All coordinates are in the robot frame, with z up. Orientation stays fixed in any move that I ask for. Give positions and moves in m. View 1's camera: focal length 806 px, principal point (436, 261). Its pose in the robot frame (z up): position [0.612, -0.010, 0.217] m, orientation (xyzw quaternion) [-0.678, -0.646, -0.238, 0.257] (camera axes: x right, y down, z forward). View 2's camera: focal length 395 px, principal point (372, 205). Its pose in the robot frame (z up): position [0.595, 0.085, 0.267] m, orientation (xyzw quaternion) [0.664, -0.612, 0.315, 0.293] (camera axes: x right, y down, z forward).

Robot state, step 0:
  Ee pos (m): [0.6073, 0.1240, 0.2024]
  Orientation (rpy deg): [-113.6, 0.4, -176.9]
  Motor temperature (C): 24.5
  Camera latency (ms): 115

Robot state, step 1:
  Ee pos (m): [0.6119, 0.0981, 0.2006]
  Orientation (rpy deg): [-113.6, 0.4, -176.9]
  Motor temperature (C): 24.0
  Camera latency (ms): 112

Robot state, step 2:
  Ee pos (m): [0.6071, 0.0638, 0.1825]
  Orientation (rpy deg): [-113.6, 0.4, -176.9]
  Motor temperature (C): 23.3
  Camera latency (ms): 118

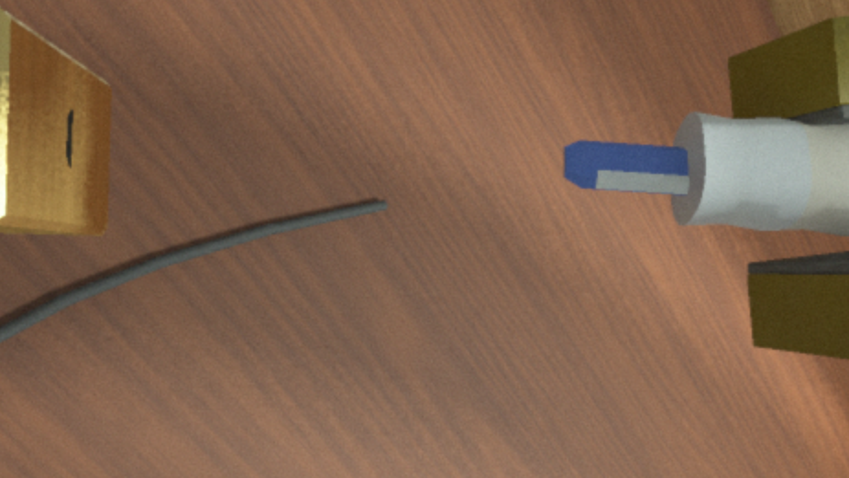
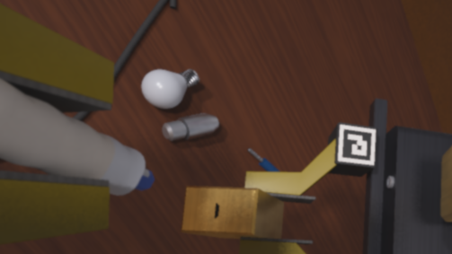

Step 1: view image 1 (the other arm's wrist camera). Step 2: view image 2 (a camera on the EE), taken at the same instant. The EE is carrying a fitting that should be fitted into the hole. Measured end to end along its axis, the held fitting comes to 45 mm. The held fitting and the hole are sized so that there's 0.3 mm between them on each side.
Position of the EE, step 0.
[0.6073, 0.1240, 0.2024]

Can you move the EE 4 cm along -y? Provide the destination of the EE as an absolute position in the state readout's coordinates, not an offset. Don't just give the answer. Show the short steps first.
Now at [0.6071, 0.0638, 0.1825]
Move by [0.0000, -0.0400, 0.0000]
x: 0.6071 + 0.0000 = 0.6071
y: 0.0638 - 0.0400 = 0.0238
z: 0.1825 + 0.0000 = 0.1825
Answer: [0.6071, 0.0238, 0.1825]

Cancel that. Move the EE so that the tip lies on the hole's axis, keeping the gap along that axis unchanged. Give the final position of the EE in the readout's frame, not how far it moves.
[0.6062, 0.0664, 0.1790]
